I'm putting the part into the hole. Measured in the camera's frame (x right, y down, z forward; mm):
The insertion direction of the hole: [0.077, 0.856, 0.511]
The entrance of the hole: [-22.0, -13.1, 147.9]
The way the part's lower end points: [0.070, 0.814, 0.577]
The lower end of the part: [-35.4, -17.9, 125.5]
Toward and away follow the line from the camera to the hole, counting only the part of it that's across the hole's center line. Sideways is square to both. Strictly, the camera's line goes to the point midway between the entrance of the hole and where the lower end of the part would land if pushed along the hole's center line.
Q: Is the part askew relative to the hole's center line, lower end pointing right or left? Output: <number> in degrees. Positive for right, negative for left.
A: 1
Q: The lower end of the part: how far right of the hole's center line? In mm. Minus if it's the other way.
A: -16
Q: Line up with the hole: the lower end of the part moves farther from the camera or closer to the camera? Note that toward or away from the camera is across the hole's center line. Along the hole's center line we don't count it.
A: farther
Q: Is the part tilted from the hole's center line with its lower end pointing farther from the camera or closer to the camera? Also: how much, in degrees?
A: 4° farther
